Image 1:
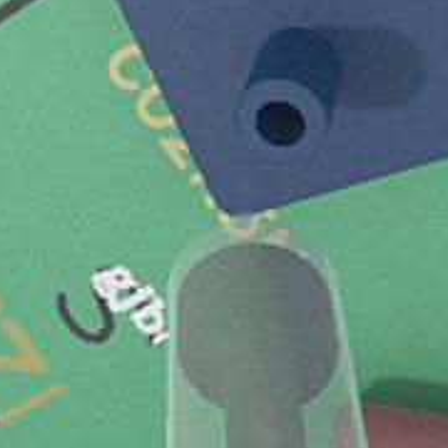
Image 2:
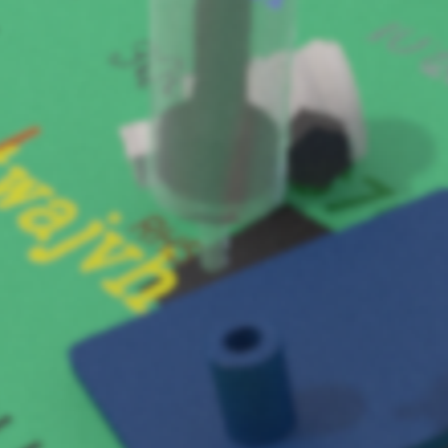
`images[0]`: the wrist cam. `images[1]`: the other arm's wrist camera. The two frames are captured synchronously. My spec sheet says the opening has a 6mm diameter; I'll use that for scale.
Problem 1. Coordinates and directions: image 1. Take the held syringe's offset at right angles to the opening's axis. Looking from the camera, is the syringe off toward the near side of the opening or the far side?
Far side
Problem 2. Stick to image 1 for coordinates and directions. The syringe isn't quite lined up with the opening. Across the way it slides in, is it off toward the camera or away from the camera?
away
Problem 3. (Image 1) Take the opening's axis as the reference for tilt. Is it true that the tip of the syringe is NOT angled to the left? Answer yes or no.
no
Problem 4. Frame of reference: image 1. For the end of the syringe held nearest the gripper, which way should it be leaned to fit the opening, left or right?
left
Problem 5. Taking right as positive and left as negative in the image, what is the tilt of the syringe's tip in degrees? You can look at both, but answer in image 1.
-12°
